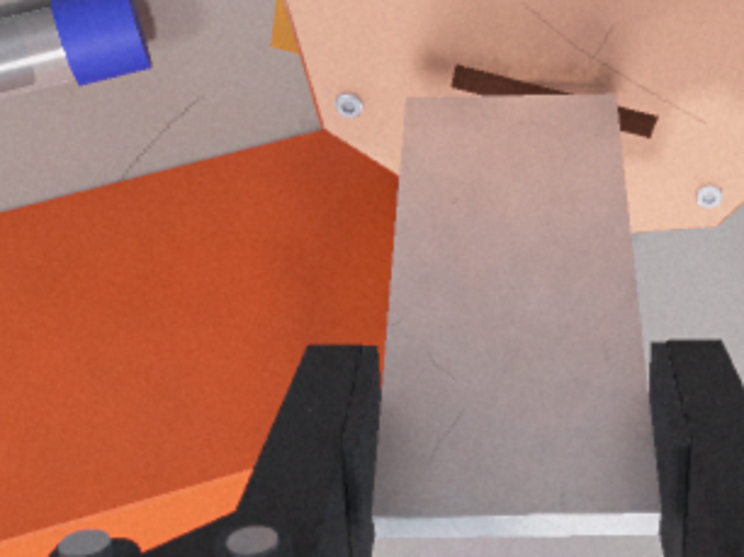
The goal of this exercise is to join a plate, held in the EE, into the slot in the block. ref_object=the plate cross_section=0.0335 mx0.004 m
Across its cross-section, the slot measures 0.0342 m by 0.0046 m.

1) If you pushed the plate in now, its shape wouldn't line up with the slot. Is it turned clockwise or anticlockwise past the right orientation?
It's turned anticlockwise past it.
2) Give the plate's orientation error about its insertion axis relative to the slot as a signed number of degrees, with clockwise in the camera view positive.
-14°
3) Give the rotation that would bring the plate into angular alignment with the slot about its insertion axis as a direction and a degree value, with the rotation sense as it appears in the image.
clockwise 14 deg
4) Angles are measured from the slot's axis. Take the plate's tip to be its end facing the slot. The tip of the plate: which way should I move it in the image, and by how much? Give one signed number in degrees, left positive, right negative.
-6°
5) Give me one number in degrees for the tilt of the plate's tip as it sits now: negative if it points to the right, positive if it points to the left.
+6°
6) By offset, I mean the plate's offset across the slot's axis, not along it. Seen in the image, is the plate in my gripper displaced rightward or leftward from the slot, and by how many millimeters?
Leftward, 6.9 mm
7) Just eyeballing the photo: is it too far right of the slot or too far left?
It's too far left.
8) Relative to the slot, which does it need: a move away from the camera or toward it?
away
